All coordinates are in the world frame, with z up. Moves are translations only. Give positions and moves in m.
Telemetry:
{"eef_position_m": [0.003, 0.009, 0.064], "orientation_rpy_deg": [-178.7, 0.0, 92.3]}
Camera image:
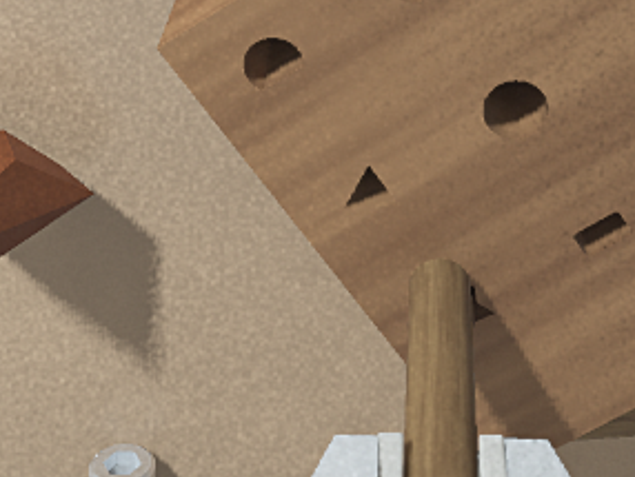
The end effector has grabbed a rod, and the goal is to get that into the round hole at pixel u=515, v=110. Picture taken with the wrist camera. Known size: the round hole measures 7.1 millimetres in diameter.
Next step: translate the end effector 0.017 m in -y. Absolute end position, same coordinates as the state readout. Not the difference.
[0.003, -0.008, 0.064]
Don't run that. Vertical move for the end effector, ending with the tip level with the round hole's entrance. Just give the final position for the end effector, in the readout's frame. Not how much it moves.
[0.003, 0.009, 0.061]
